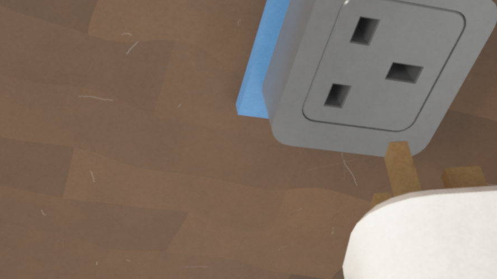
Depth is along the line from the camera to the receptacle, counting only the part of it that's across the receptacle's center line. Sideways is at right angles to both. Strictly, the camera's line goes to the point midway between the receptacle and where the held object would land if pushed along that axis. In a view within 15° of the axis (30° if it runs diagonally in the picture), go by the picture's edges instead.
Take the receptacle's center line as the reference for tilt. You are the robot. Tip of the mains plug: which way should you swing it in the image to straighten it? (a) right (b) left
b
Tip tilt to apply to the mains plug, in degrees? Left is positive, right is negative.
+11°
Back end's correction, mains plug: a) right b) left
a
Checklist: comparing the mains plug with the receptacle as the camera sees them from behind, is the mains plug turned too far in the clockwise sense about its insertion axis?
No
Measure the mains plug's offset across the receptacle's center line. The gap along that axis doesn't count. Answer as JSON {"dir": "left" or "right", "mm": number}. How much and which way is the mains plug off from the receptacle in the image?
{"dir": "left", "mm": 2.8}
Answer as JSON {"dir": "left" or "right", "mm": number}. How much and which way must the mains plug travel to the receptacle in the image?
{"dir": "right", "mm": 2.8}
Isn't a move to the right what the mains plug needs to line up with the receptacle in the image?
Yes
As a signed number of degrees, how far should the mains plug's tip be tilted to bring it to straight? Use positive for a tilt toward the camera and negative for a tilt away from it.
-11°
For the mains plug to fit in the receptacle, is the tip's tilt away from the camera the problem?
No
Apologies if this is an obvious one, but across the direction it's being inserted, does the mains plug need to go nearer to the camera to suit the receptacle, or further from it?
nearer
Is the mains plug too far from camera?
Yes
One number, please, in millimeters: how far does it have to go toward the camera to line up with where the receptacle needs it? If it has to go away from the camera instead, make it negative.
+1.2 mm
